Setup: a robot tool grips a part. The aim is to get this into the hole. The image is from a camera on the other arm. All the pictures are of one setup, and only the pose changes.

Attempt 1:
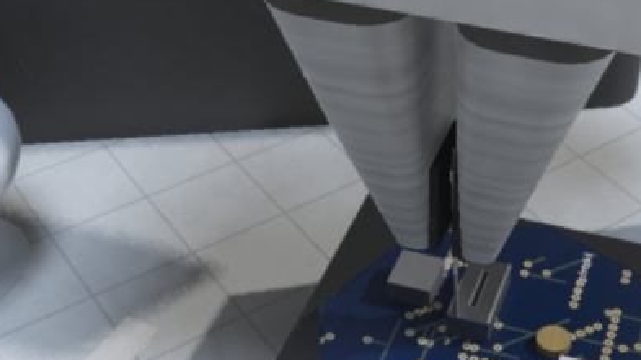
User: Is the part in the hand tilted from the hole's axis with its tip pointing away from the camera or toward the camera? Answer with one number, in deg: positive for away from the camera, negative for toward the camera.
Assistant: -2

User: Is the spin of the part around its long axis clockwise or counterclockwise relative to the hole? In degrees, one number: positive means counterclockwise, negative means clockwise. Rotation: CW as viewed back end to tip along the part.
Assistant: 15

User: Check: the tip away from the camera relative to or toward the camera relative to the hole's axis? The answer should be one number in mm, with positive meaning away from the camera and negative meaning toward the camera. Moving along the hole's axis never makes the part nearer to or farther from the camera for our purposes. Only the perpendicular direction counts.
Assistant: -4.0

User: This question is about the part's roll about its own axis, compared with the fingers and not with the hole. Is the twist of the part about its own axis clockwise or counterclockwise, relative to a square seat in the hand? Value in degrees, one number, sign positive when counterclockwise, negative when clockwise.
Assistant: 15
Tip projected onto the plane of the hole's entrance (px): x=456, y=302

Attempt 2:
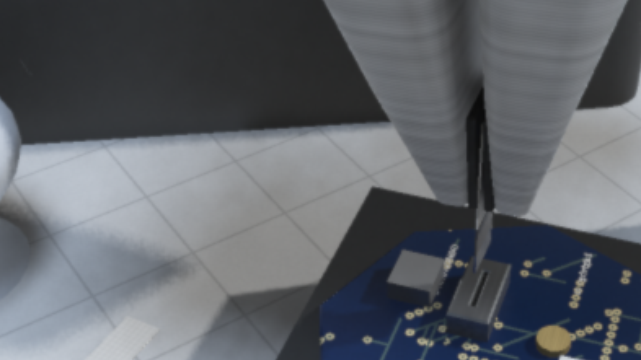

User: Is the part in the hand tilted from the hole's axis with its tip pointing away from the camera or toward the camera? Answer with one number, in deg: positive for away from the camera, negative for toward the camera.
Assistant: 0

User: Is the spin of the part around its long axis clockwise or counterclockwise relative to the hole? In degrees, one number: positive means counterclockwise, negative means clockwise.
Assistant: -2

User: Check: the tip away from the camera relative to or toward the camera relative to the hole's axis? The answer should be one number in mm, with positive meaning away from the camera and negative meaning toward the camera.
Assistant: 0.2

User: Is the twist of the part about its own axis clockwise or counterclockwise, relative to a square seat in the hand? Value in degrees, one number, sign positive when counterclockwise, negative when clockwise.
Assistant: -2
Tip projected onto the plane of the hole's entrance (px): x=479, y=286

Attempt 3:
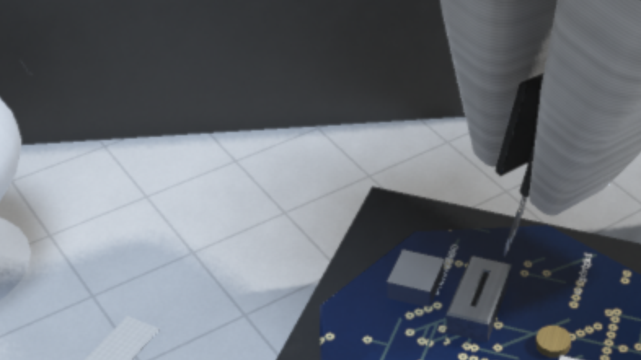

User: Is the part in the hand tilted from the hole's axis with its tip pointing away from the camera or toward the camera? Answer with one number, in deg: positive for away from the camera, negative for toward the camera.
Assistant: 2

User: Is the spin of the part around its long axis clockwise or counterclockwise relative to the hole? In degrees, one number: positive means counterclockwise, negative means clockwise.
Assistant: -2

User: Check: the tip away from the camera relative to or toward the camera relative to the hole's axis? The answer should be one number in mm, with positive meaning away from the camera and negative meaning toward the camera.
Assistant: -1.2

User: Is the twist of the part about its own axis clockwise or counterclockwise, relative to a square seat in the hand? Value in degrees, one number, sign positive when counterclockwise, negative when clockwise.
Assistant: 29
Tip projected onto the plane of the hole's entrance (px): x=506, y=294

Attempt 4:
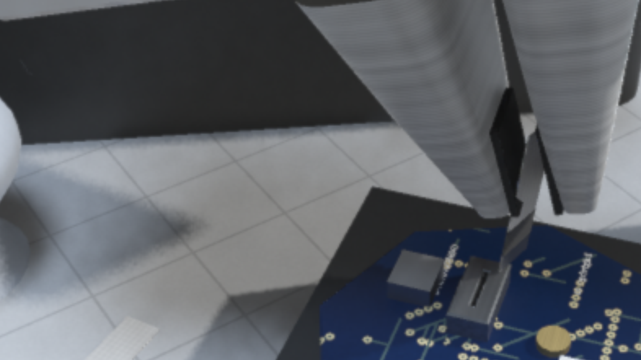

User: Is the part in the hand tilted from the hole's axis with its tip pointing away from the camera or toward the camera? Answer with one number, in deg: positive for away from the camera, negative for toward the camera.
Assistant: 1

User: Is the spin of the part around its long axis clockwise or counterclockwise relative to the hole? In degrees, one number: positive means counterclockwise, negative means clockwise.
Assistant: -20

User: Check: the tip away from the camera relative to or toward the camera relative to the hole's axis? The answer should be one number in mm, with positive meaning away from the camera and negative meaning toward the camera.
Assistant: 7.7

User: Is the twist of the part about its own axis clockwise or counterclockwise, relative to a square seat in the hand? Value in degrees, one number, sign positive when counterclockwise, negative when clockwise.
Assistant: -24
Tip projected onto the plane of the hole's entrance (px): x=512, y=260

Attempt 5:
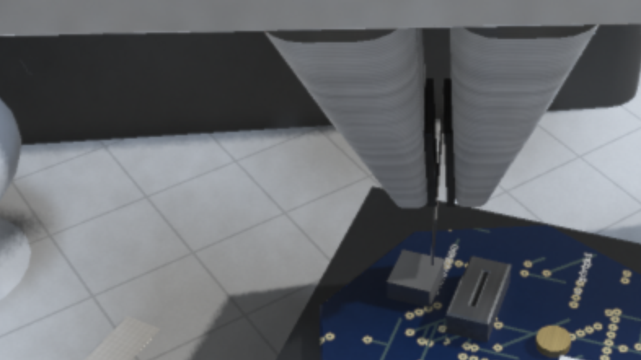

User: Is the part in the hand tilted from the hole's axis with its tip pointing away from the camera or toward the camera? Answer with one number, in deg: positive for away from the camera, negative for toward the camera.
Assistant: -7

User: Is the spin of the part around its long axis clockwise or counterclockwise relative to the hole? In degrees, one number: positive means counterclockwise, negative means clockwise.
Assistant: 17

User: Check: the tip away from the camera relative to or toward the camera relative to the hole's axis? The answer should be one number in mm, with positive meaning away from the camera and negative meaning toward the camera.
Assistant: 7.6

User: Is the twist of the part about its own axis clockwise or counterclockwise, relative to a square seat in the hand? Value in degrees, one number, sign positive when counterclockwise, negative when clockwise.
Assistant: 1
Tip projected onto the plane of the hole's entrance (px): x=432, y=256

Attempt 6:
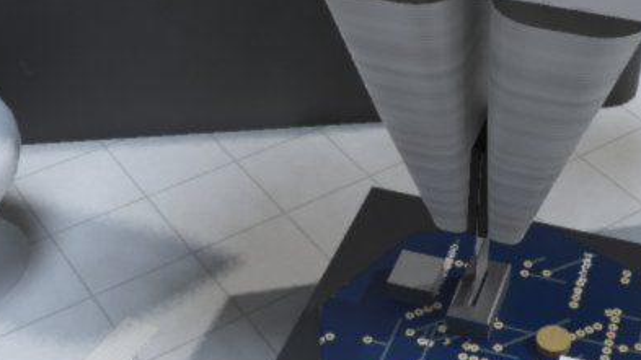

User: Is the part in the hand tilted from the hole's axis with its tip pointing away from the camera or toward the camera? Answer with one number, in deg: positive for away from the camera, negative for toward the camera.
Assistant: 0

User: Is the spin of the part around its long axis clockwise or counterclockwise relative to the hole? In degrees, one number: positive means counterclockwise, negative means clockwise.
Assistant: 0

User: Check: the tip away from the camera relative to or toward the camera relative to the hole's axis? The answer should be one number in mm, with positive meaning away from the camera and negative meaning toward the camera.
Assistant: 0.0

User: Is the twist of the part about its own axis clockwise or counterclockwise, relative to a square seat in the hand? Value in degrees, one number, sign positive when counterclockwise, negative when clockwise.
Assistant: 0
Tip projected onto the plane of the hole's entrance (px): x=479, y=287

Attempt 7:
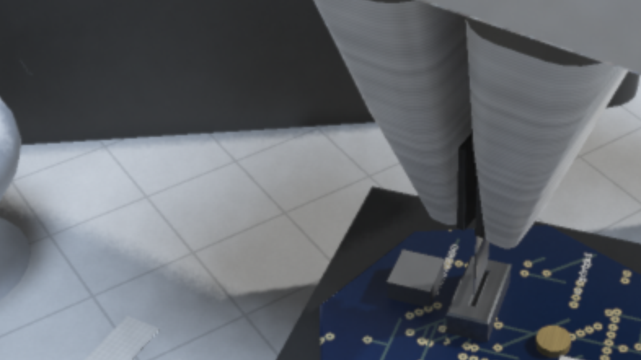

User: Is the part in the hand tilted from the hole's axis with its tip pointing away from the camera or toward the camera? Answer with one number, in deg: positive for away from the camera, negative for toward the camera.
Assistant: 0

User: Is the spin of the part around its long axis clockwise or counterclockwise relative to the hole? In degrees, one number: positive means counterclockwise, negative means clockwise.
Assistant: 0

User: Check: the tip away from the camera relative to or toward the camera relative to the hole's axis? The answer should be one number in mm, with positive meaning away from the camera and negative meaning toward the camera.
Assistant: 0.0

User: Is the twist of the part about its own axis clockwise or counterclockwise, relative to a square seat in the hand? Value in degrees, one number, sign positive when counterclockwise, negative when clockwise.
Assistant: 13
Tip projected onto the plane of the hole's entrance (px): x=479, y=287

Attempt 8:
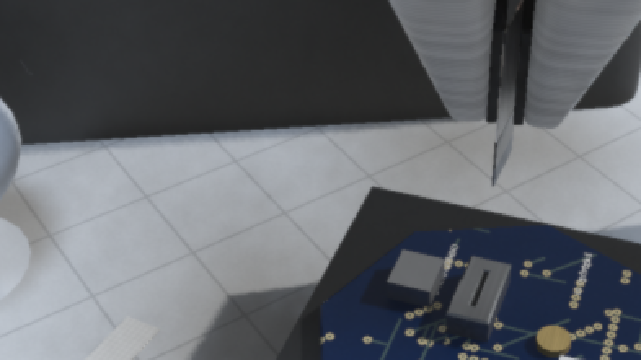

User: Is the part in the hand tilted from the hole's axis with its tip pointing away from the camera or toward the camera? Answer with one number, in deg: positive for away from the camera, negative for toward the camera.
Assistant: 9

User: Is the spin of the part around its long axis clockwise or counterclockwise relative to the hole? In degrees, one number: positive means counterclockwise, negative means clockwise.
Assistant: -4

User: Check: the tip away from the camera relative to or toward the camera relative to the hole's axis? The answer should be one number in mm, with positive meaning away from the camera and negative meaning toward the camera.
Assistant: 0.2

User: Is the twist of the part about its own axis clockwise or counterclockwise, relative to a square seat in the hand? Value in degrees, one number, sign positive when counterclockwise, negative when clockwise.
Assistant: -15
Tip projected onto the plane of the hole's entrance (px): x=492, y=287
